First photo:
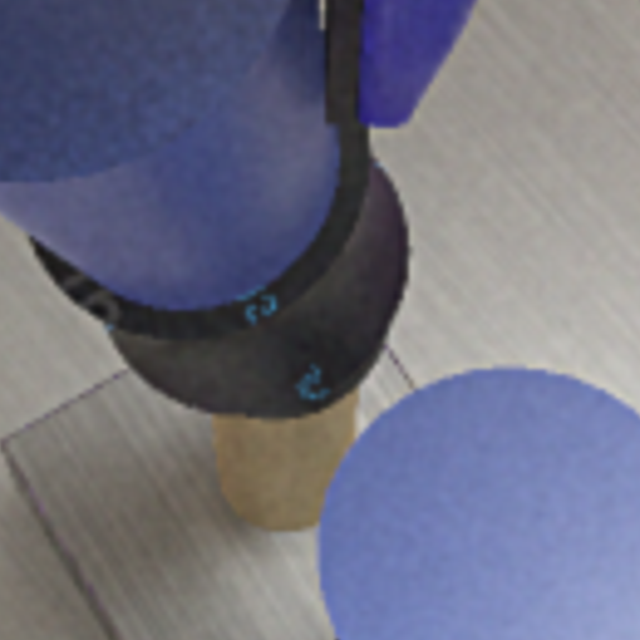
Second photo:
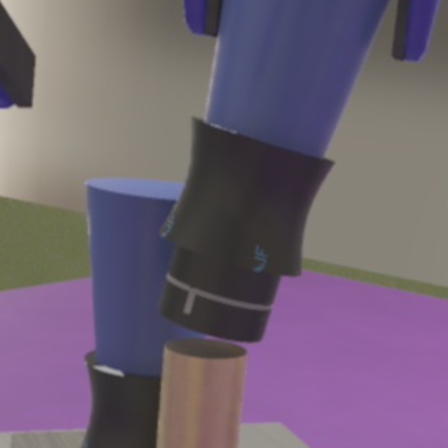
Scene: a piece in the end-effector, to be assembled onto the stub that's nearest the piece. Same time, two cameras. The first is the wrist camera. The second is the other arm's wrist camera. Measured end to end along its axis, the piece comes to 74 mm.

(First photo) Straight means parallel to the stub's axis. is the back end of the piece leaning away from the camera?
no
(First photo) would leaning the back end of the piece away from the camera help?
yes
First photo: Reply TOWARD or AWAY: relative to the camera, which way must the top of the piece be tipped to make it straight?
AWAY
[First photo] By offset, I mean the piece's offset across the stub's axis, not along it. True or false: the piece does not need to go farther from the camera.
False
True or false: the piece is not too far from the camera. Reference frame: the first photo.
True
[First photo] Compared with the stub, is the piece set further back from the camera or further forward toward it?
Further forward
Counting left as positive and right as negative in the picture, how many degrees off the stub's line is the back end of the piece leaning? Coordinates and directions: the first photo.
10°
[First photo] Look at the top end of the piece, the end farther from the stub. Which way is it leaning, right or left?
Left
